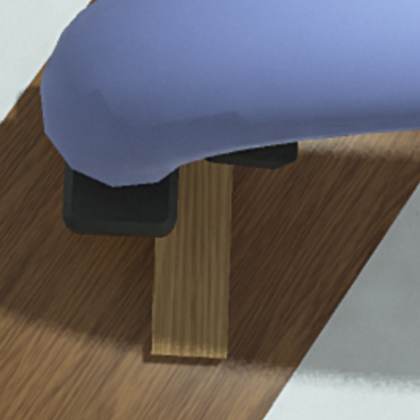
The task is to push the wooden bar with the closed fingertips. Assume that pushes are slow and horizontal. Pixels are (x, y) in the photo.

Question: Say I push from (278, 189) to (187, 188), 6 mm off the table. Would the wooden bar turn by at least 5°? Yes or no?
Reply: Yes
